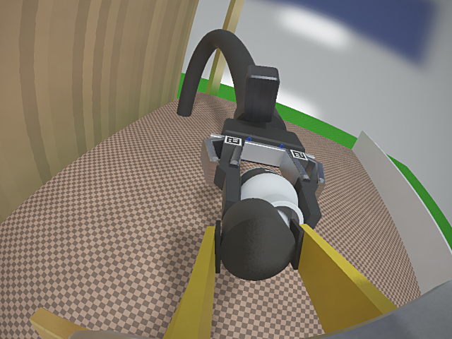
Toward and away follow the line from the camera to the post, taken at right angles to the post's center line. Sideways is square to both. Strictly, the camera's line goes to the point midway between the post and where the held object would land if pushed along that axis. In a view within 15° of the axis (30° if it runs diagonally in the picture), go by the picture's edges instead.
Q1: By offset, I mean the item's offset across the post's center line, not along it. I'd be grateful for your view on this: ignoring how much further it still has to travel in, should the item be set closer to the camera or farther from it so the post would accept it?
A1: farther

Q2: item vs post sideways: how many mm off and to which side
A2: 14.5 mm, left

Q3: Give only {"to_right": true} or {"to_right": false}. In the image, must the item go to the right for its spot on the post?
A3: {"to_right": true}
